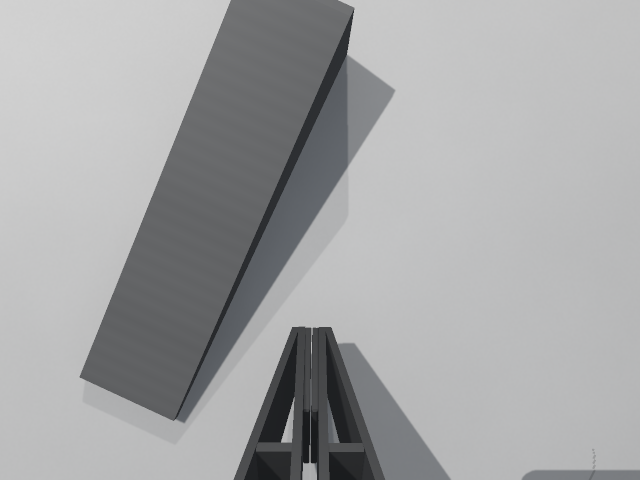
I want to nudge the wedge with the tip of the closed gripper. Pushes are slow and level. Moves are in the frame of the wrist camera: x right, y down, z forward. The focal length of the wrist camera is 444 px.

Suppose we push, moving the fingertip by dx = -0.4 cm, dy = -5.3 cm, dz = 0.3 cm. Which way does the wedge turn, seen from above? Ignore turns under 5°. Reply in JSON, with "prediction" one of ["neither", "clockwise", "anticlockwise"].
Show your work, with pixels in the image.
The push goes from (311, 353) to (296, 125).
In the image, it goes mostly up.
The center of mass is at (236, 158).
The push's line passes right of the center of mass.
Pushing up, right of the center of mass, turns it counterclockwise.
Answer: {"prediction": "anticlockwise"}

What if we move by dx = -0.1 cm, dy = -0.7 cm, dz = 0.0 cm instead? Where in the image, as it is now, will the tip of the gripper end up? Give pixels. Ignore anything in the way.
(308, 322)
